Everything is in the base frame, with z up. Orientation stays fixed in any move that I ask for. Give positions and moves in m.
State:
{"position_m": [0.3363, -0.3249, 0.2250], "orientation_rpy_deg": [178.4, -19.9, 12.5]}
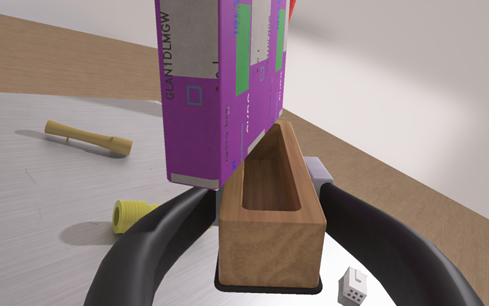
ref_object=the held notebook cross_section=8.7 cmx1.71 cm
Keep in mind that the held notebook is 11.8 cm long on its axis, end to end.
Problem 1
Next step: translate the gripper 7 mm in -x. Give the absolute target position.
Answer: [0.3293, -0.3249, 0.2250]
